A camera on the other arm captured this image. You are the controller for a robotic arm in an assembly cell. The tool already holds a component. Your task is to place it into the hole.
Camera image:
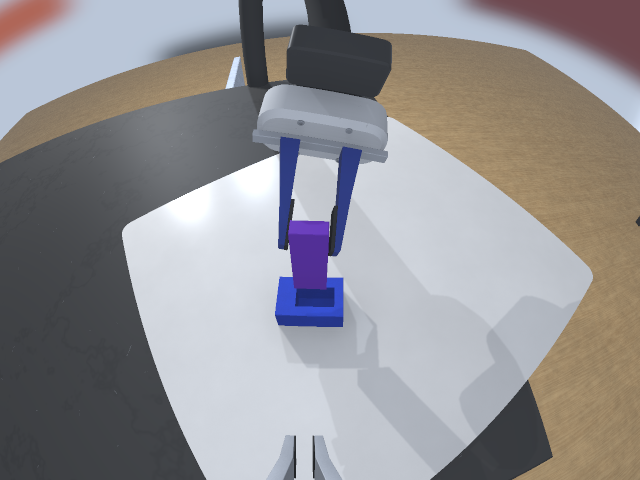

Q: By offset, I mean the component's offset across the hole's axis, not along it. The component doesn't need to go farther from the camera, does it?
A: No, it doesn't.
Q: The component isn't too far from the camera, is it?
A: Yes, it is.
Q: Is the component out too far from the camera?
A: Yes
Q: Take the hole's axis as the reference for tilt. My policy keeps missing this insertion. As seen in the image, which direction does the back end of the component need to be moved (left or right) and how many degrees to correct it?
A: Left, 2 degrees
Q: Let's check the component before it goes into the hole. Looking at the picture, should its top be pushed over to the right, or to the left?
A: Left
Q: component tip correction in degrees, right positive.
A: 2
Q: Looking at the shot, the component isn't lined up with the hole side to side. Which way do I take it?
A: Right
